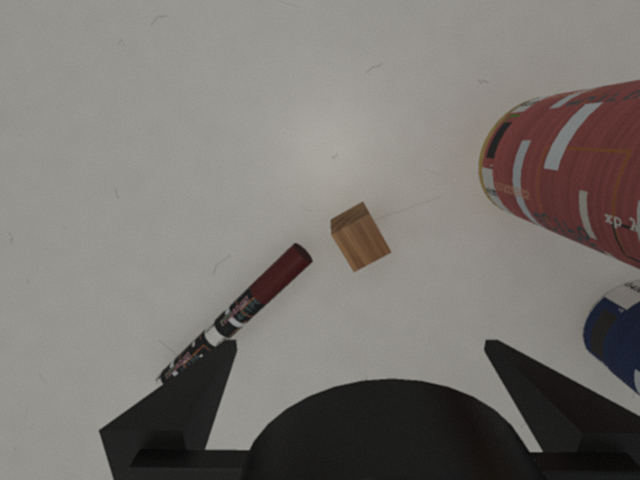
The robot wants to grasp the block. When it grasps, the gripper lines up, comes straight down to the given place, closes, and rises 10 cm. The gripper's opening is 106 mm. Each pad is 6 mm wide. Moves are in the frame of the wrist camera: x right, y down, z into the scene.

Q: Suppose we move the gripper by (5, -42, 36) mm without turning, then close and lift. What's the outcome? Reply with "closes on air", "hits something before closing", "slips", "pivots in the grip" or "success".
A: success

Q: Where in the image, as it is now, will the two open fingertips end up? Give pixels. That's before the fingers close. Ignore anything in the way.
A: (263, 245) and (460, 244)

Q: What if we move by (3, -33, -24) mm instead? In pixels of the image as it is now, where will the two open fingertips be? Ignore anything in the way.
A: (228, 273) and (528, 272)
